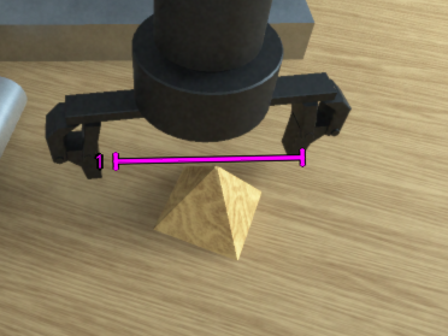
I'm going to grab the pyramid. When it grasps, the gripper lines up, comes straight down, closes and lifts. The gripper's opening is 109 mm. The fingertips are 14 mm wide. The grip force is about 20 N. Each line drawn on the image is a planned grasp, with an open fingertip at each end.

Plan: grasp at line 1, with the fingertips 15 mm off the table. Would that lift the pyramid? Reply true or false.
false
